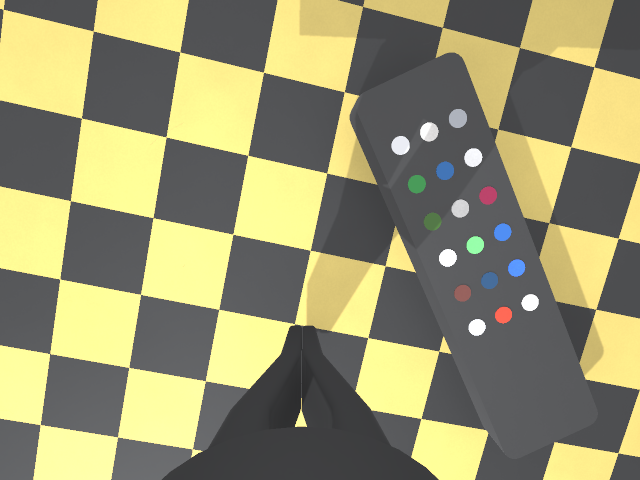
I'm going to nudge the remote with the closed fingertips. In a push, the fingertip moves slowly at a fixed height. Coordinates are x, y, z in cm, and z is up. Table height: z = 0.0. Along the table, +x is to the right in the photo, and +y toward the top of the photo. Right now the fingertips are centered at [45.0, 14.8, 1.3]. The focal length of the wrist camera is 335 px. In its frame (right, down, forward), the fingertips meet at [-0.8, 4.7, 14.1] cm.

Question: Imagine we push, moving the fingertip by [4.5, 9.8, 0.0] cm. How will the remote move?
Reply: It slides, and turns clockwise by about 15° (seen from above).

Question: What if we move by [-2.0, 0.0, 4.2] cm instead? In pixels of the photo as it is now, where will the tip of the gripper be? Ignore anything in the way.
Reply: [233, 417]

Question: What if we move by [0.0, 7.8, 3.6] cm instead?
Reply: [299, 148]

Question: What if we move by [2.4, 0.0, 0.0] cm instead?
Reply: [358, 350]
